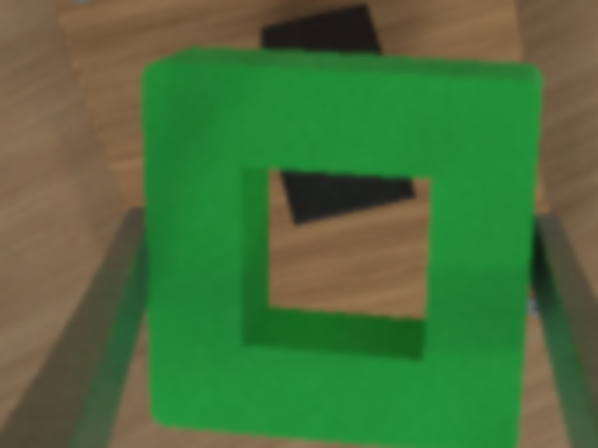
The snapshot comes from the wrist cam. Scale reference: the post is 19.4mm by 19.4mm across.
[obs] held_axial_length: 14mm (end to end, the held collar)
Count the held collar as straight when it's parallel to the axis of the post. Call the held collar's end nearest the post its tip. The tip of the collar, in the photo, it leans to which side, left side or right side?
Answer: right
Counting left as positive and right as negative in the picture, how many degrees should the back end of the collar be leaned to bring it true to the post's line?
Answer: -12°
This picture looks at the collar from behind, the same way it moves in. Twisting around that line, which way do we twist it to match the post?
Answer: Counterclockwise.
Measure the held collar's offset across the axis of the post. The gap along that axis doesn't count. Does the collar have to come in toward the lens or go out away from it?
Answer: out
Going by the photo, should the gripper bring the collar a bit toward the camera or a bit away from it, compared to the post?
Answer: A bit away from the camera, 4 mm.
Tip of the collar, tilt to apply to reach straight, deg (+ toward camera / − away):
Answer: 13°
